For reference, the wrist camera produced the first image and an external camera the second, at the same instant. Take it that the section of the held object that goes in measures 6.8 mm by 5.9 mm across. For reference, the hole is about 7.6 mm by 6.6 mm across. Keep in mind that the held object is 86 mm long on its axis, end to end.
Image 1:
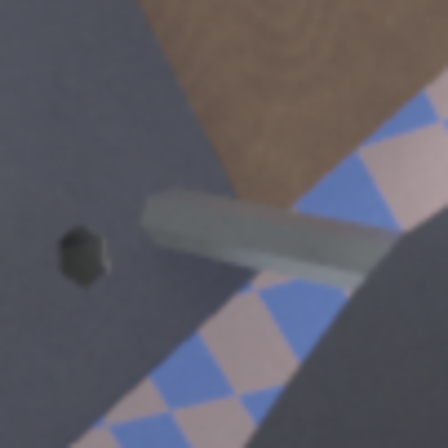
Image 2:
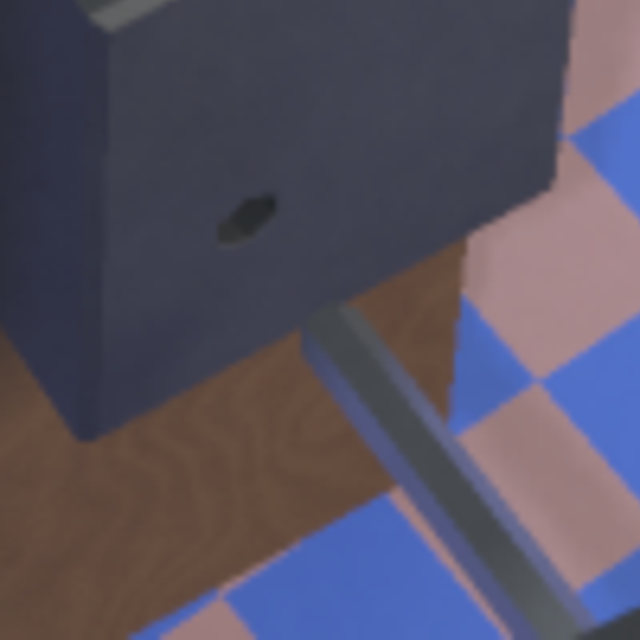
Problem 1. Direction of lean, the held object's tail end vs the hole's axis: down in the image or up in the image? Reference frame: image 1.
down
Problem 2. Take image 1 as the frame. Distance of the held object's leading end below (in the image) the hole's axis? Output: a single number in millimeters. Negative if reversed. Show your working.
Tip at [164, 216], hole at [83, 256]
Gap along the axis ≈ 11.6 mm
Pushed straight in, it lands at [97, 229]
Its miss has a component of 23.3 px up in the image
Scale that way ≈ 8.41 px/mm
Offset = 23.3 / 8.41 = 2.8 mm
Answer: -2.8
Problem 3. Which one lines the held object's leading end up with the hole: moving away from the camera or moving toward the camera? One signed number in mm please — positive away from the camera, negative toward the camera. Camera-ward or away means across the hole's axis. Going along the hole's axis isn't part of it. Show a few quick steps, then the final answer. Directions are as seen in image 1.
Image 1: tip at [164, 216], hole at [83, 256]
Image 2: tip at [326, 328], hole at [247, 221]
Let g be the gap along the axis, d the offset away from image 1's camera, and s the offset downward in image 1
s ≈ -2.8 mm
In image 1 it looks 9.6 mm out along the axis: 0.65 g + 0.76 d + 0.01 s = 9.6
In image 2 it looks 12.2 mm out along the axis: 0.91 g + 0.31 d - 0.27 s = 12.2
Solving: g = 11.7 mm, d = 2.7 mm
Answer: -2.7
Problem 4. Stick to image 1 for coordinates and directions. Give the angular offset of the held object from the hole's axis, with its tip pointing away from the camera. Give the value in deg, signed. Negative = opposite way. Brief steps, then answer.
Tip at [164, 216]
30 mm back along its center line: [304, 245]
If it were straight, that would be at [356, 176]
The difference has a component of 52.2 px toward the camera
At about 6.42 px/mm, that's 52.2 / 6.42 = 8.1 mm
Its tail end leans asin(8.1 / 30) = 16° that way, so its tip points away from the camera
Answer: 16
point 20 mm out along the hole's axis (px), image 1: [202, 233]
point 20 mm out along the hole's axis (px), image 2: [363, 385]
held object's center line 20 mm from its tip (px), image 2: [425, 458]
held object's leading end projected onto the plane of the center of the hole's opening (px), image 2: [260, 233]
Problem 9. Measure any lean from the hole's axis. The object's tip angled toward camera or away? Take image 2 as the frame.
away
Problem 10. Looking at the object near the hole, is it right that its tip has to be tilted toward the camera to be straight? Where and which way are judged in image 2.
Yes
